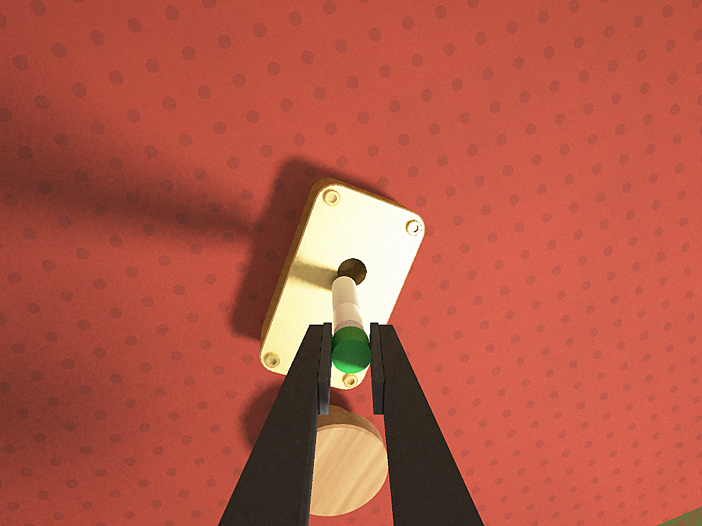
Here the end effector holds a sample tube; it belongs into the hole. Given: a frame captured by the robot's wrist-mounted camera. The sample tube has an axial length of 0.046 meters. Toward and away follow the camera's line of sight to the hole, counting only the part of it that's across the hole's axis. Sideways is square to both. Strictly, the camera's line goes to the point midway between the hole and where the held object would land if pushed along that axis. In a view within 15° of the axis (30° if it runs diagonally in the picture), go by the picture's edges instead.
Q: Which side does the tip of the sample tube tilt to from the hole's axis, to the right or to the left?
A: Right

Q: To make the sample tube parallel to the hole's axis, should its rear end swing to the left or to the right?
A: Right

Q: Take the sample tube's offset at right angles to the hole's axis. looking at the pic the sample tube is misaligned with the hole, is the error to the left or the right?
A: to the left

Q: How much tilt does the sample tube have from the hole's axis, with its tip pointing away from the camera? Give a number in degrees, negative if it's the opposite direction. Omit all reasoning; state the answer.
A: -1.8

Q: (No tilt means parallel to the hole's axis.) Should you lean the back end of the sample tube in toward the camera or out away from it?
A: toward

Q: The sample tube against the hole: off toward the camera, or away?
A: away

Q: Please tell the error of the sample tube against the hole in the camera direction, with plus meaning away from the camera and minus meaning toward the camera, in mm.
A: +2.5 mm

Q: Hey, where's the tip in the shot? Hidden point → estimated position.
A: (343, 286)

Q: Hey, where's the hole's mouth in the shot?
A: (352, 272)

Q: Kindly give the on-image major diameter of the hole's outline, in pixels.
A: 30 px

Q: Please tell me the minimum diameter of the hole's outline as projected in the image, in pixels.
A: 28 px

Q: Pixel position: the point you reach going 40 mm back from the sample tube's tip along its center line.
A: (350, 344)

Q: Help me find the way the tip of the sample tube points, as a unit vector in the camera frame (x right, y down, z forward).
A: [-0.06, -0.36, 0.93]

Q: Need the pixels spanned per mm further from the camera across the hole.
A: 2.5

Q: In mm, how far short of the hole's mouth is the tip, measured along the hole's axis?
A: 2.7 mm

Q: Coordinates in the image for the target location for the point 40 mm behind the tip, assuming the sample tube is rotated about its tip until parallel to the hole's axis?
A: (364, 333)

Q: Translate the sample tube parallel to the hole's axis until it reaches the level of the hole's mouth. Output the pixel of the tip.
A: (342, 284)

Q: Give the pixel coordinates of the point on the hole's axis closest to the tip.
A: (353, 274)
